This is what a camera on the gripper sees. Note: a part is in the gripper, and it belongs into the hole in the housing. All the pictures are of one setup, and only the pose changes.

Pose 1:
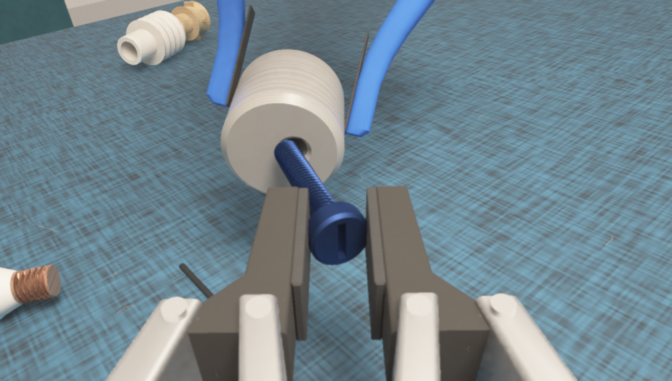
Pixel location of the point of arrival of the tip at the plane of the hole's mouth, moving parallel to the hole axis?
(286, 148)

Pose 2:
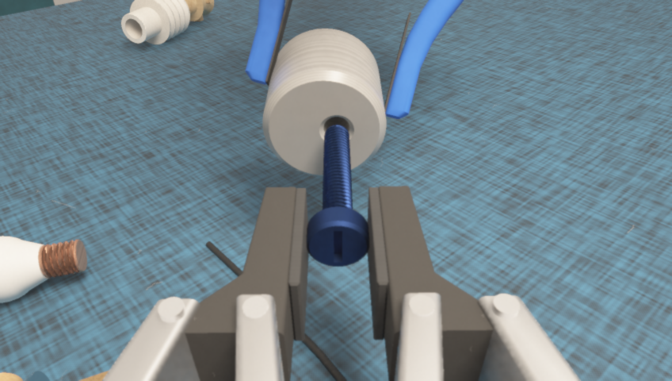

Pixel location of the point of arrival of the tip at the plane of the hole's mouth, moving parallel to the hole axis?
(336, 130)

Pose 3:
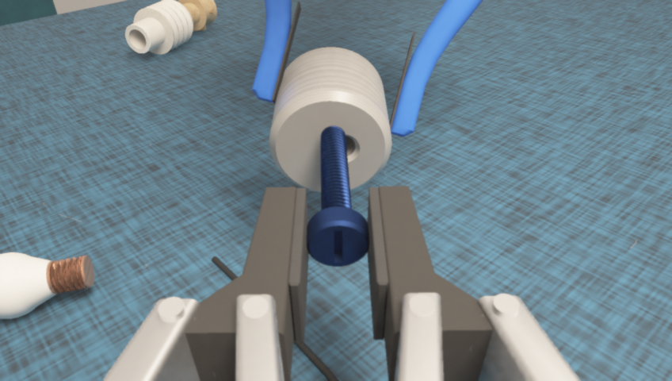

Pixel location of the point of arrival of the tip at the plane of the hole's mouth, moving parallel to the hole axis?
(333, 134)

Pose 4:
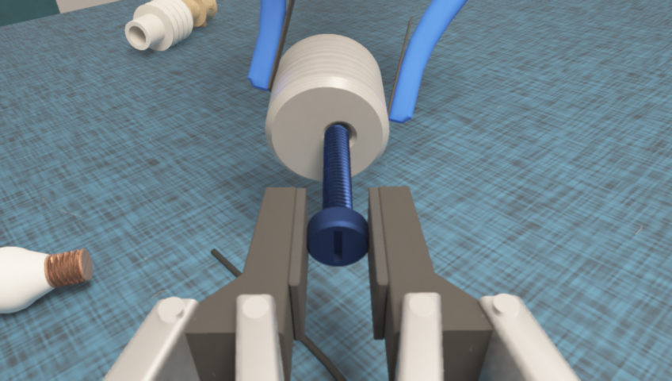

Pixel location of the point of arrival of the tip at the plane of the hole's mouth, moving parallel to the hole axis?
(336, 133)

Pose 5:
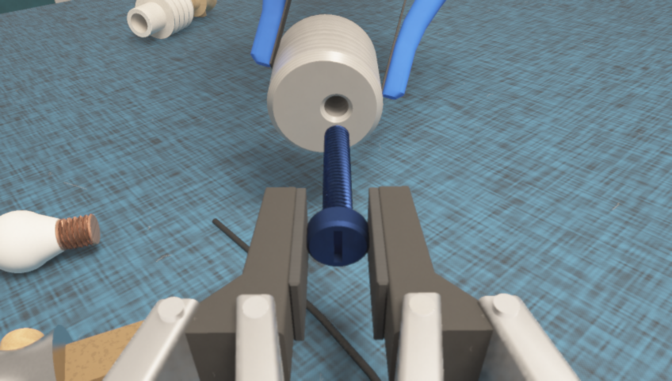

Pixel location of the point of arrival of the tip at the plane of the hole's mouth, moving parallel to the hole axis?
(336, 108)
